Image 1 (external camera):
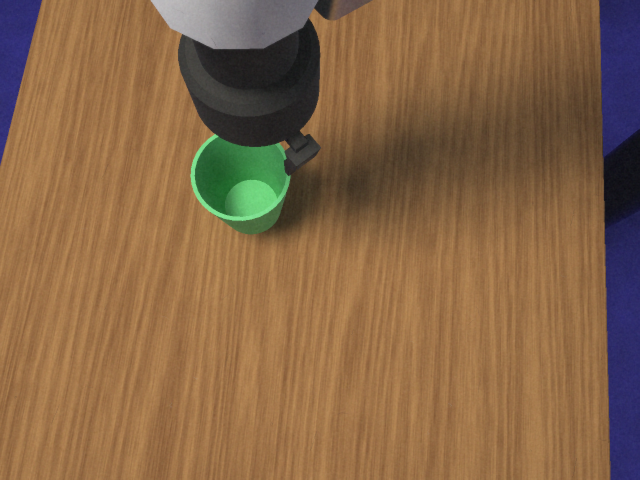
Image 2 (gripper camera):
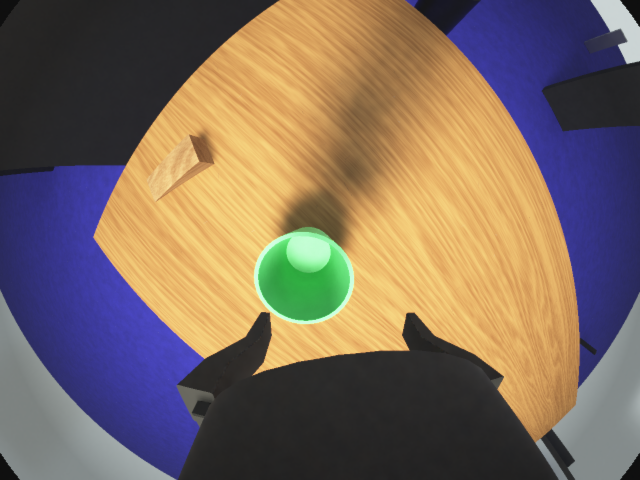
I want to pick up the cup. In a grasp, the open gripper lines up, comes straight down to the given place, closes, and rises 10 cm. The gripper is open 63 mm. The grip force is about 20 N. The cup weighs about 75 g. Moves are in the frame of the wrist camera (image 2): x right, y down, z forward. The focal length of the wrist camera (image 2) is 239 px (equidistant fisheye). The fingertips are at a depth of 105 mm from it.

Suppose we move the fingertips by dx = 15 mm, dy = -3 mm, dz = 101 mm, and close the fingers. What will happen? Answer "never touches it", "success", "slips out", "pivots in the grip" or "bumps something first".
success

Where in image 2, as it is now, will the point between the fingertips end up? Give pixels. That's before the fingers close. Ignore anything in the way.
(346, 282)

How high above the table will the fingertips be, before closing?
88 mm

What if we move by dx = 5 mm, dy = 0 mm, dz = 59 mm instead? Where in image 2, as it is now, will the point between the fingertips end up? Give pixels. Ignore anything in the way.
(339, 296)

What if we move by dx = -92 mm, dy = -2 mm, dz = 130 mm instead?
(239, 276)

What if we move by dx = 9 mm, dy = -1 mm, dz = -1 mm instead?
(359, 324)

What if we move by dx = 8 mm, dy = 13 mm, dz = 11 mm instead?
(351, 342)

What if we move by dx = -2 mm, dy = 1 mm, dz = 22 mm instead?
(332, 313)

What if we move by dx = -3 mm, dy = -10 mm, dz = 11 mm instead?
(331, 300)

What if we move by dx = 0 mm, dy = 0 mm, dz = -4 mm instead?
(339, 330)

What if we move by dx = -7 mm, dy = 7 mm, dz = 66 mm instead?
(323, 304)
